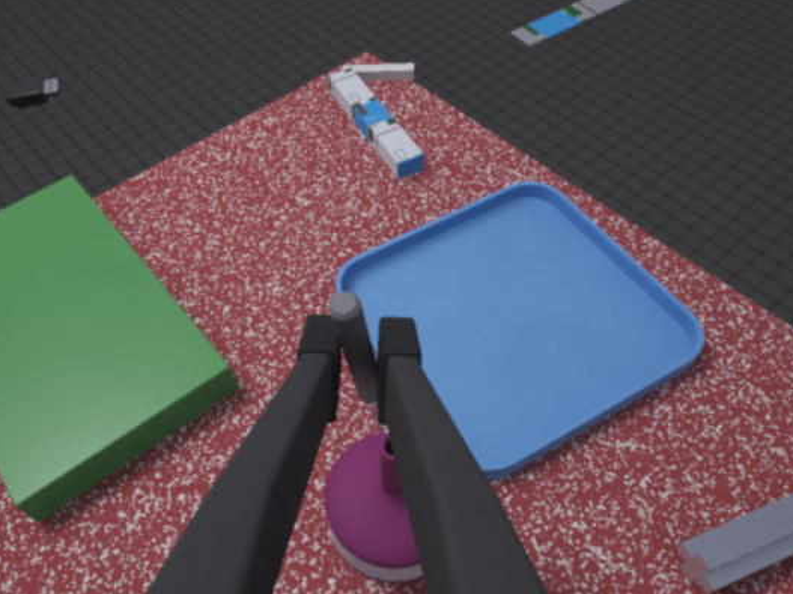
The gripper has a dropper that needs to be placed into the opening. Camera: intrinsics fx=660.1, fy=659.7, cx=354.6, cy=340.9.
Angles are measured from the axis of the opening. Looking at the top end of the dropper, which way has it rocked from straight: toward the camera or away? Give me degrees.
Toward the camera, 5°
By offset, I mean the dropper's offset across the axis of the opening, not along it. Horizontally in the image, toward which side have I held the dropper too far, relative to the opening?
The left.
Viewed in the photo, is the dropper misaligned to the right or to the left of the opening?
Left
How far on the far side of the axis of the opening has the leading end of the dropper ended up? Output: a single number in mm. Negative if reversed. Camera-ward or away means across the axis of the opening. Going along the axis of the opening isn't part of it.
3.8
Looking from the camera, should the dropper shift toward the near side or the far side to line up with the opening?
Near side
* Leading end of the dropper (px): (382, 431)
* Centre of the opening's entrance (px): (393, 446)
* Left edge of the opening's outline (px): (383, 446)
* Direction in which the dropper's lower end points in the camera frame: [0.14, 0.48, 0.87]
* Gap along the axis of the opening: 3.1 mm
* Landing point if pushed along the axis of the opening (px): (382, 435)
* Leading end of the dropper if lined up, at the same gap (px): (393, 442)
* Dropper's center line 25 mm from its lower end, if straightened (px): (381, 392)
